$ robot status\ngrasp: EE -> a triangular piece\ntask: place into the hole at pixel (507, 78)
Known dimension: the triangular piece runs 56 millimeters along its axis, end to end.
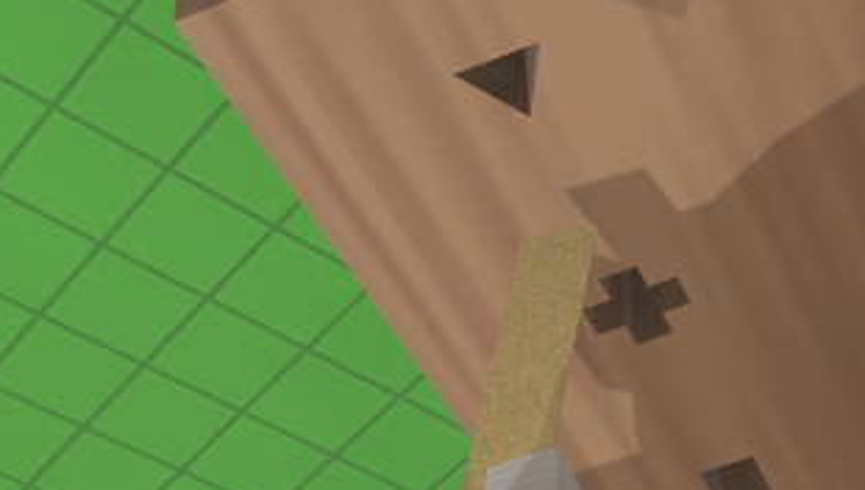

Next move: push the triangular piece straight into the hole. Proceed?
No. Tilt the triangular piece's back end 13° right, pivoting on its tip. Shift the triangular piece 4 mm left and 10 mm toward the camera. Then guide it straight in.
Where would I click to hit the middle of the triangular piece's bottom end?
(569,249)
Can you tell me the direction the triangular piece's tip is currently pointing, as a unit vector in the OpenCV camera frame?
[0.14, -0.79, 0.60]
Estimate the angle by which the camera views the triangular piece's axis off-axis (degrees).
46
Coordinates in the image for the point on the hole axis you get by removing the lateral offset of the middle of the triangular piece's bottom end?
(513,159)
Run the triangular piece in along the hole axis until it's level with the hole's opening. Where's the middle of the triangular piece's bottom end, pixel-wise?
(561,168)
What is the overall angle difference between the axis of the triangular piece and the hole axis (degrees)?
13
